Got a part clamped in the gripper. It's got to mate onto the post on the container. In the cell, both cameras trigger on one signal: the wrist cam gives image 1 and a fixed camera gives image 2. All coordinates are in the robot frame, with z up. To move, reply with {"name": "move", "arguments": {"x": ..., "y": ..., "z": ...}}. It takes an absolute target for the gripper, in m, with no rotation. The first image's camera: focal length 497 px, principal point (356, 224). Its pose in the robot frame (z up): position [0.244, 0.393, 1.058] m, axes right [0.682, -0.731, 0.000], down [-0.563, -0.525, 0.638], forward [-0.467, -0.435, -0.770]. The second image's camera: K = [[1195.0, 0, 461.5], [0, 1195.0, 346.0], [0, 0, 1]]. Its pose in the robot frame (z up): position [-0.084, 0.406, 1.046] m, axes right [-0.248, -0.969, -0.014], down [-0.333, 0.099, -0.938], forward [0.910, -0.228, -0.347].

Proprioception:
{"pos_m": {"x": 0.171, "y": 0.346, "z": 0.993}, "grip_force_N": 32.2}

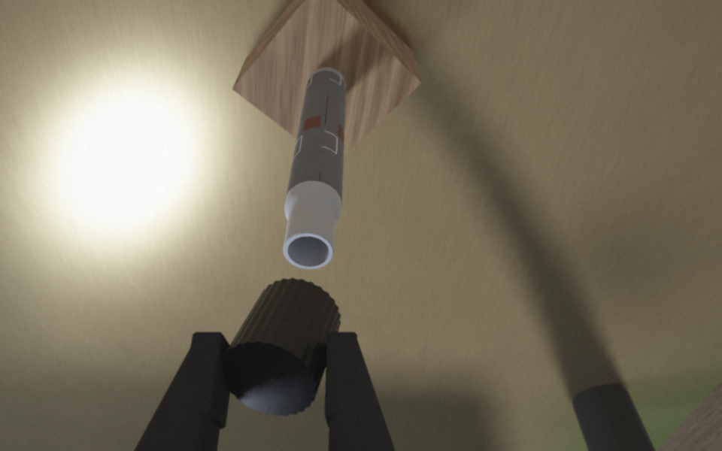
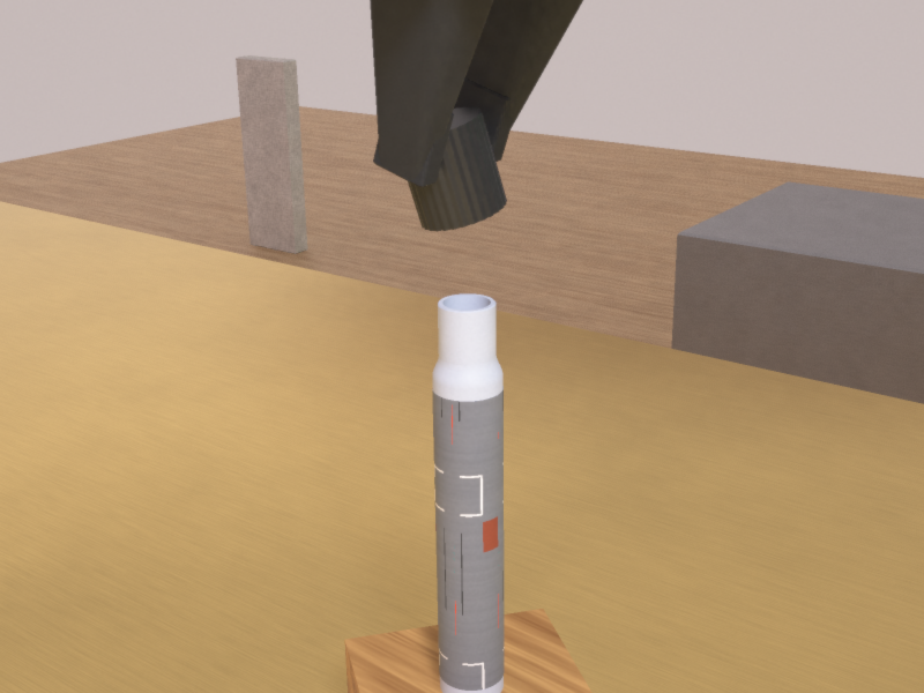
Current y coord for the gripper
0.346

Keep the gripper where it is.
{"name": "move", "arguments": {"x": 0.171, "y": 0.346, "z": 0.993}}

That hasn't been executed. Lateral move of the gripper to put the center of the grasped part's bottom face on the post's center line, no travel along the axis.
{"name": "move", "arguments": {"x": 0.171, "y": 0.346, "z": 0.993}}
